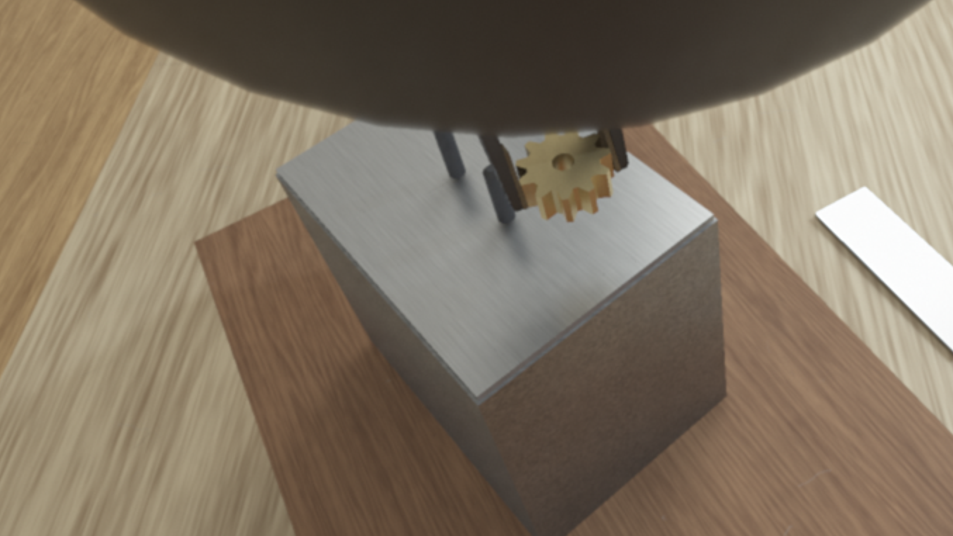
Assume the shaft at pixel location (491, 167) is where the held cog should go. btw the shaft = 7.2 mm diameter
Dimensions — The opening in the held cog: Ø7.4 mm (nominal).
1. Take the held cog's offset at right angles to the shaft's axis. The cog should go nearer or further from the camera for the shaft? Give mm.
Further, 25.6 mm.
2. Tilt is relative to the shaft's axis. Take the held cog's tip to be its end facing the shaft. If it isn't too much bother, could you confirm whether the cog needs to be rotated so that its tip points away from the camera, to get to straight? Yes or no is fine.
No
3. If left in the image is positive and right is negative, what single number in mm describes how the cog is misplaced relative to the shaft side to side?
-24.0 mm
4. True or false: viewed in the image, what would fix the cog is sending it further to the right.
False
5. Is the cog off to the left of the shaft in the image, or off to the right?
It's off to the right.
